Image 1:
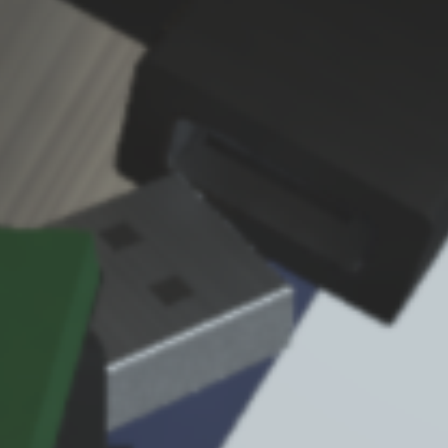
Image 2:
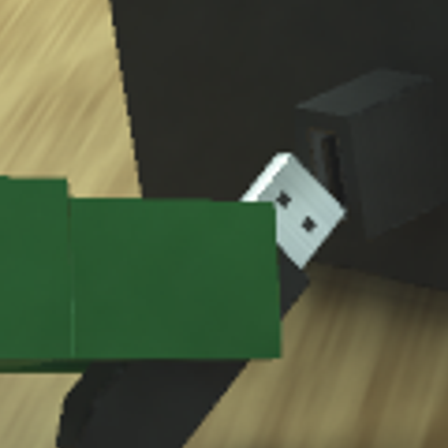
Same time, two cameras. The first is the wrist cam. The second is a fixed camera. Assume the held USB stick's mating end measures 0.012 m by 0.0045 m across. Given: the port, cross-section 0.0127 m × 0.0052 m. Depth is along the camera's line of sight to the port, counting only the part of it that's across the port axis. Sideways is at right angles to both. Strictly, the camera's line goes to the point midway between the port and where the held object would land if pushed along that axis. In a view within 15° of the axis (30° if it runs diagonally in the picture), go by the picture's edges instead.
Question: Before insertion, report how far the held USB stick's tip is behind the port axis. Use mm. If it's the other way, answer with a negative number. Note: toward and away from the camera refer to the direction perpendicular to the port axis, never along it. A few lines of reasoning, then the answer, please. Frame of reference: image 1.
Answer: Image 1: tip at x=234, y=256, port at x=268, y=195
Image 2: tip at x=311, y=183, port at x=329, y=175
Let g be the gap along the axis, d the offset away from image 1's camera, and s the offset to the right in image 1
s ≈ 0.5 mm
In image 1 it looks 3.8 mm out along the axis: 0.83 g + 0.55 d = 3.8
In image 2 it looks 2.7 mm out along the axis: 0.78 g - 0.51 d - 0.37 s = 2.7
Solving: g = 4.1 mm, d = 0.7 mm
So: +0.7

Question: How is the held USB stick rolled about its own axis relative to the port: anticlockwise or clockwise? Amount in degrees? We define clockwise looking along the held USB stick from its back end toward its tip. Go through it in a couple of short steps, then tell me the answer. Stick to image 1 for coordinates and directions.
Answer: Across its tip, its midline runs from x=177, y=199 to x=294, y=317
Matched to the port, that would run from x=180, y=176 to x=290, y=339
So it's rolled about 18° anticlockwise
So: anticlockwise, 18°

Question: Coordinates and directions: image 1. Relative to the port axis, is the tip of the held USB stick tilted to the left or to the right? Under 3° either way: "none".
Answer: right

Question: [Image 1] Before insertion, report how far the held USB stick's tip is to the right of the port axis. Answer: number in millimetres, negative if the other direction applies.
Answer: +0.5
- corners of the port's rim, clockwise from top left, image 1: x=178, y=115, x=374, y=225, x=355, y=275, x=165, y=167
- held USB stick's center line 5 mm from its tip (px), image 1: x=156, y=290
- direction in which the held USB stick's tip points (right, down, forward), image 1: [0.75, -0.28, 0.60]
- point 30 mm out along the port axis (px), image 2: x=173, y=248
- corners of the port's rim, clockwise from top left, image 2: x=309, y=130, x=335, y=135, x=348, y=219, x=322, y=214
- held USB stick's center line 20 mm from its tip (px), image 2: x=228, y=289
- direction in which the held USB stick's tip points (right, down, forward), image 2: [0.55, -0.70, 0.46]
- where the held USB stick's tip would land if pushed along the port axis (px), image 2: x=332, y=173
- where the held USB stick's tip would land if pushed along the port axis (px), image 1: x=271, y=206

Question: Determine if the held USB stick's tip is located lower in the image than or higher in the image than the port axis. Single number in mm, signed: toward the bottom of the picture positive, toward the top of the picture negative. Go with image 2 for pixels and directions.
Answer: 0.0
